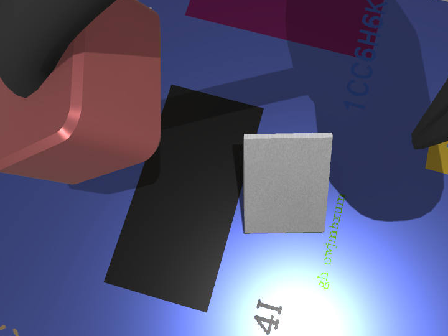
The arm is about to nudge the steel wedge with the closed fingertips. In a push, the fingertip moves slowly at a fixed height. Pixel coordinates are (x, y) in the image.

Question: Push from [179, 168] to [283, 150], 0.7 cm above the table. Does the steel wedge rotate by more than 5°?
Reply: Yes.
